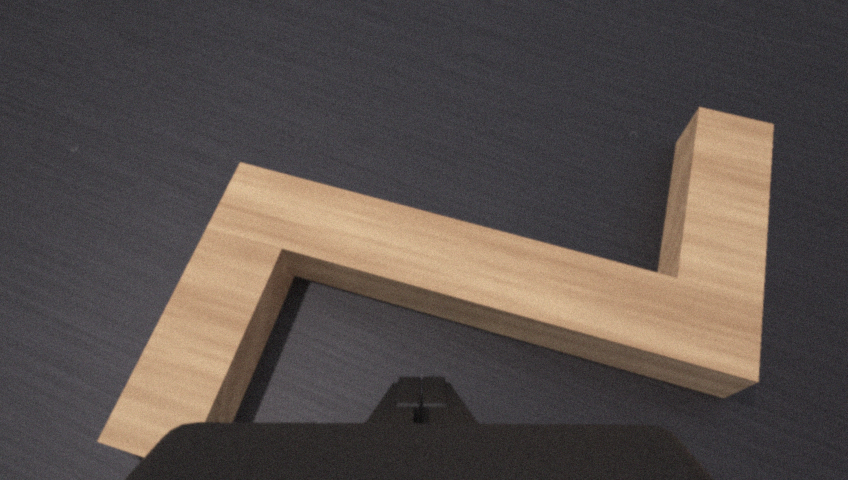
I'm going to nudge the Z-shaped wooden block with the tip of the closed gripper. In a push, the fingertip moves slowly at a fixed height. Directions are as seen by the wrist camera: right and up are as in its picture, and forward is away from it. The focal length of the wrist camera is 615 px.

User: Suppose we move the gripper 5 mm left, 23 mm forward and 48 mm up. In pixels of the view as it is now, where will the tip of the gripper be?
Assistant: (403, 224)

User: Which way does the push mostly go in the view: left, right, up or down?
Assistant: up

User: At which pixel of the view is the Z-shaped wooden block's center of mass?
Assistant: (474, 276)

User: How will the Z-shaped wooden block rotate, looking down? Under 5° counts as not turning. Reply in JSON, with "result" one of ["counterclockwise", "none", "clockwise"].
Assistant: {"result": "clockwise"}

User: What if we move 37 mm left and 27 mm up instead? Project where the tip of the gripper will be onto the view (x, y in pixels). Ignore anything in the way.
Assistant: (275, 306)

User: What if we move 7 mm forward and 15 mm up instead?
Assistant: (421, 348)

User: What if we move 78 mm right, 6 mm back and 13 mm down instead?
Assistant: (745, 473)
